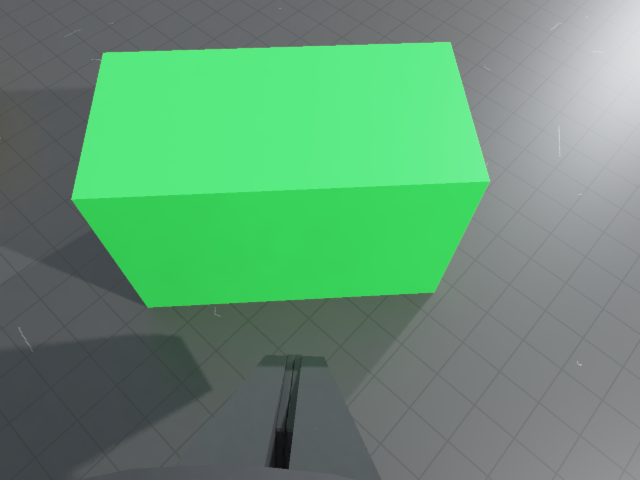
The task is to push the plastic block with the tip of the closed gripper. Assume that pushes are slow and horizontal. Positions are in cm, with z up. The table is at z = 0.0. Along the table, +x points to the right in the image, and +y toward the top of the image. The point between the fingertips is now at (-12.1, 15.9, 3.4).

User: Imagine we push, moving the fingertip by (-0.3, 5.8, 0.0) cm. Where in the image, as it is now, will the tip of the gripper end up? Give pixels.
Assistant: (290, 198)

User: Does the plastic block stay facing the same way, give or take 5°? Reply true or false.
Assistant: true

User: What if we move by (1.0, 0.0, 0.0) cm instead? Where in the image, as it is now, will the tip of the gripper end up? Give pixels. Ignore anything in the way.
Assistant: (331, 382)

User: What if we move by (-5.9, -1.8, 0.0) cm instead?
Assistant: (50, 454)

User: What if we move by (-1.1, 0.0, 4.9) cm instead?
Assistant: (224, 310)

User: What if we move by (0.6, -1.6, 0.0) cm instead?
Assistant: (317, 448)
